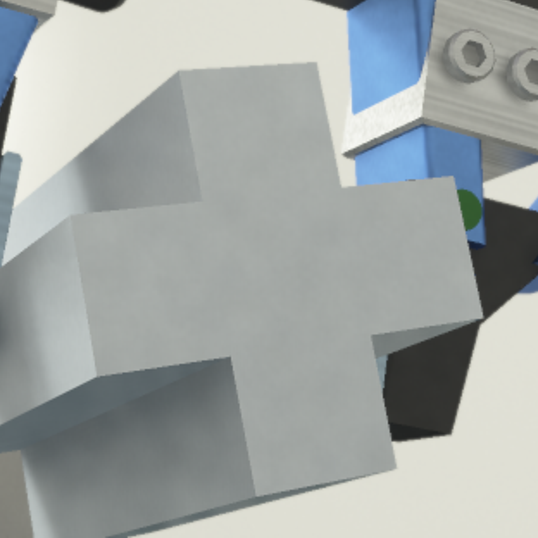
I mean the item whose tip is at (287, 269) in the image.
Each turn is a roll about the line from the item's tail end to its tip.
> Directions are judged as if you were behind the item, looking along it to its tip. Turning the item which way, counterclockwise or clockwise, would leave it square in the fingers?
counterclockwise
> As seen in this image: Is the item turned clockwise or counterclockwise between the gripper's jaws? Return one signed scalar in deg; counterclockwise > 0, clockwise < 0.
18.8
